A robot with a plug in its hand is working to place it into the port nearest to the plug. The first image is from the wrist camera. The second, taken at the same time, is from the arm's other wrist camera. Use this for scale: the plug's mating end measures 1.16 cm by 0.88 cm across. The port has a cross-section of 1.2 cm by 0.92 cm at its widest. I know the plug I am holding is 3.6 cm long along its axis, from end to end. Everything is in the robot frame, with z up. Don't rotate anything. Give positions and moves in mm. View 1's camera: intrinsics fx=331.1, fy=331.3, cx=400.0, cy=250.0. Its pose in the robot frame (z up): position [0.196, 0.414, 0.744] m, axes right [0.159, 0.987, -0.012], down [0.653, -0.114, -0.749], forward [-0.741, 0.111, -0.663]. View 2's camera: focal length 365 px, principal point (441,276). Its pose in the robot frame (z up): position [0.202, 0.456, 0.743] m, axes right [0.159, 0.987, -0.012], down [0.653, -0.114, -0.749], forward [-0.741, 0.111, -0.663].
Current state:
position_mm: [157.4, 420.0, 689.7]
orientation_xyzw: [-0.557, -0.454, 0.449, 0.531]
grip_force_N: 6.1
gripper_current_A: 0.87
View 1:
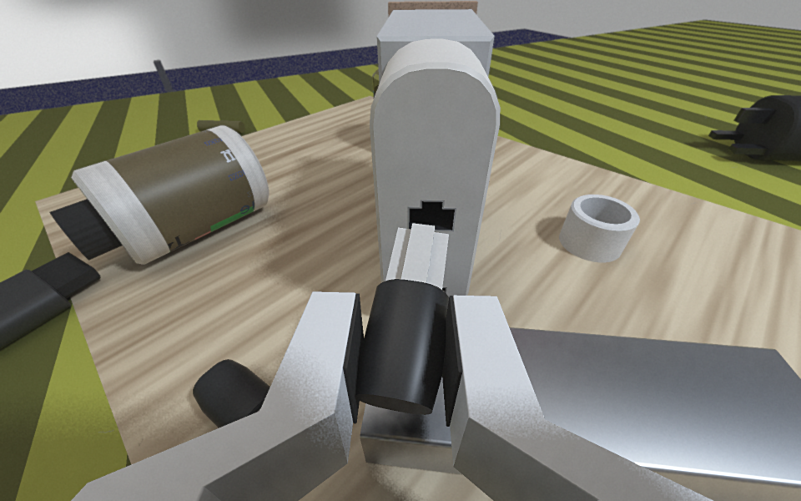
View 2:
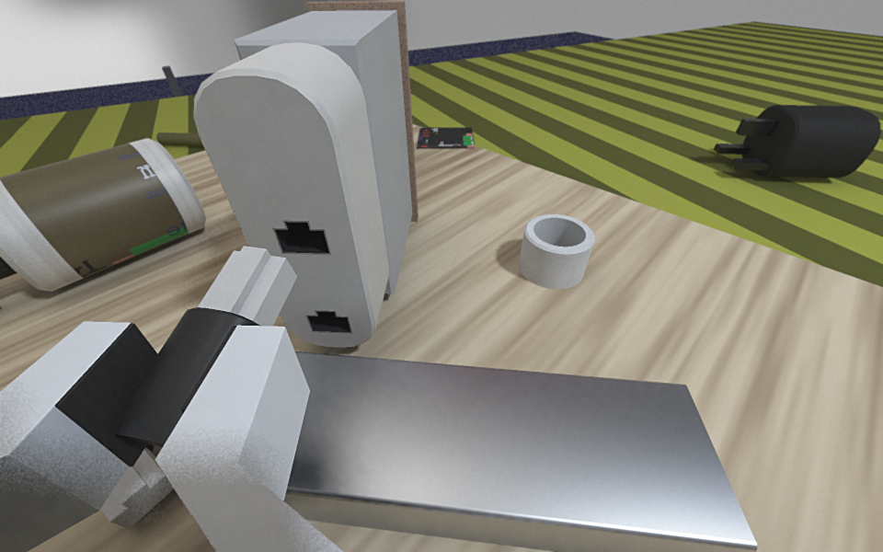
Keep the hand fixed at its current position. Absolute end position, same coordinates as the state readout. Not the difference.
[157.4, 420.0, 689.7]
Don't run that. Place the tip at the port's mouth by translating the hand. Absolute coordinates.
[145.3, 425.0, 685.9]
